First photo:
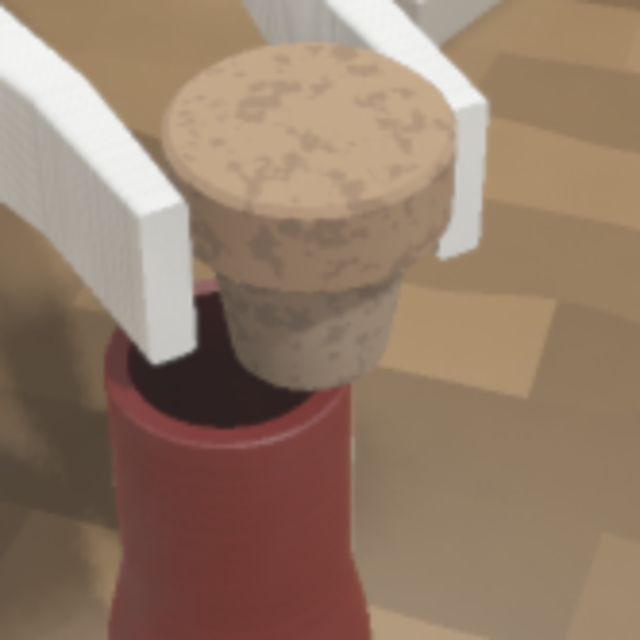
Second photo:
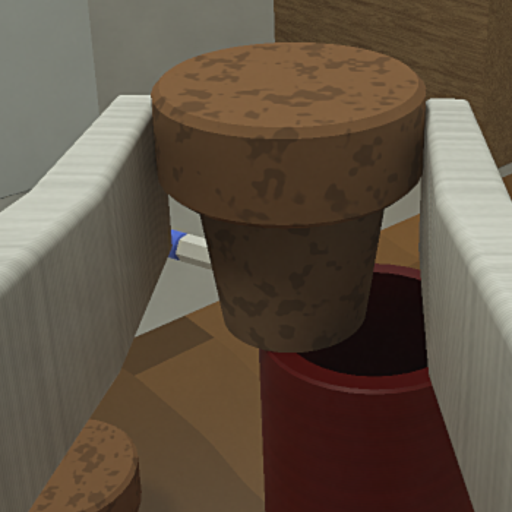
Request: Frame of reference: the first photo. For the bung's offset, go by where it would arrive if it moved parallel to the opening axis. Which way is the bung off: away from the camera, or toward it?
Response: away
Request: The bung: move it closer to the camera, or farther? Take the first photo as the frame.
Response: Closer
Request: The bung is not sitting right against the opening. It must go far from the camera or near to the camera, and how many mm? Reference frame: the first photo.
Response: Near to the camera, by 3.5 mm.
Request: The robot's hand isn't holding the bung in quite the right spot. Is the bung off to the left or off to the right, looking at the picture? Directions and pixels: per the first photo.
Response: It's off to the right.
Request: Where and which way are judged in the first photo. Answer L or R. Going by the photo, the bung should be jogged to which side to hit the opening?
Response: L
